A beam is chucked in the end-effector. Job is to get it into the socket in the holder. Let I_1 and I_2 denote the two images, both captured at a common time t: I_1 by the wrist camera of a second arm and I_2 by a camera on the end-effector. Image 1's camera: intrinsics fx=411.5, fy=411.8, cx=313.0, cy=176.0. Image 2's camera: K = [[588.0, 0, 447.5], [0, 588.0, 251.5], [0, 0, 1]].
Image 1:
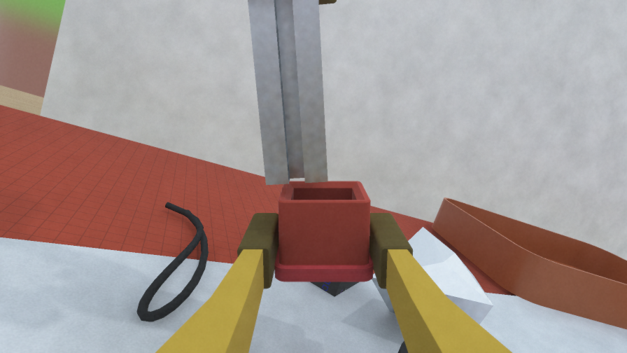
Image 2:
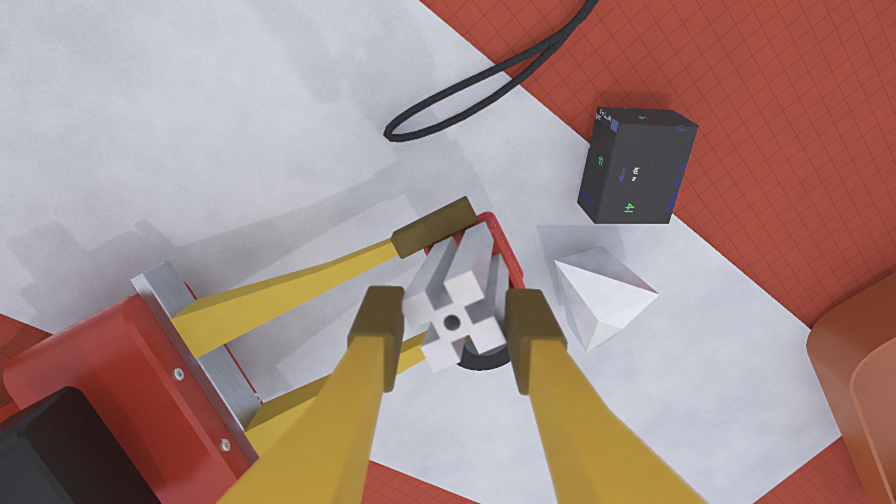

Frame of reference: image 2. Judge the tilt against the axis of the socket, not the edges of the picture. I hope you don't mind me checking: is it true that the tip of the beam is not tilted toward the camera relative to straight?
Yes

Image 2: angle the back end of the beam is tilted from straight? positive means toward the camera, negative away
+2°

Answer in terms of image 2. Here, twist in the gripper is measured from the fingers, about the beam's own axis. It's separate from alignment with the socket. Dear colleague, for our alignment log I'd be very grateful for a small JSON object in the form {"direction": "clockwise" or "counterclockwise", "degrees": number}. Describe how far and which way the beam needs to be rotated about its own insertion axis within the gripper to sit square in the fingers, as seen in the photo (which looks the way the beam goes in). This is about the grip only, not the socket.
{"direction": "clockwise", "degrees": 27}

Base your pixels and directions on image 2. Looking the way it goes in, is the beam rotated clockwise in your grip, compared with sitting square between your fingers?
No

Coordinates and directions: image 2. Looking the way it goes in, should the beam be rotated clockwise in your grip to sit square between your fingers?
Yes

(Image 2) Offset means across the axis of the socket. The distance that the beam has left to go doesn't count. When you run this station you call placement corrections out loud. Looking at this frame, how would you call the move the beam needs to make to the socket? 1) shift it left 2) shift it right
2

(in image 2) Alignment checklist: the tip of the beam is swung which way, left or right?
right

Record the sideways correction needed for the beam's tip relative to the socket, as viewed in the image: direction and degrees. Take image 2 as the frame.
Left, 6°

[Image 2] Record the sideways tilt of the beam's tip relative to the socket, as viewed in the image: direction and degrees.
Right, 6°

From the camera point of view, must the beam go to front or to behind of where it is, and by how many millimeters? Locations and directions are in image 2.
To behind, 9 mm

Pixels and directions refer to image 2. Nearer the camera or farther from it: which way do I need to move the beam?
Farther from it.
